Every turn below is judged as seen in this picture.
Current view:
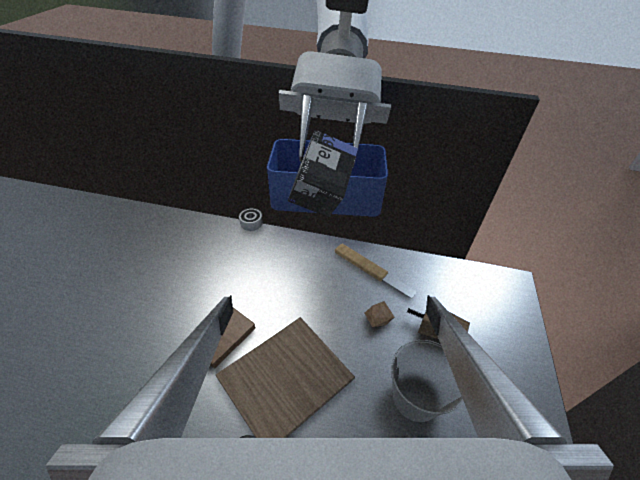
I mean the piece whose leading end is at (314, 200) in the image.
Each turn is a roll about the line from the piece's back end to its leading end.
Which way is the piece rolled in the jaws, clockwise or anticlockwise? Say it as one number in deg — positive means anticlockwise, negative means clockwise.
-14.5
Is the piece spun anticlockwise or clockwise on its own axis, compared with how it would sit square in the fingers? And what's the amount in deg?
Clockwise, 14.5°
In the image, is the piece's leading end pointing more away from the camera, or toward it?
Toward
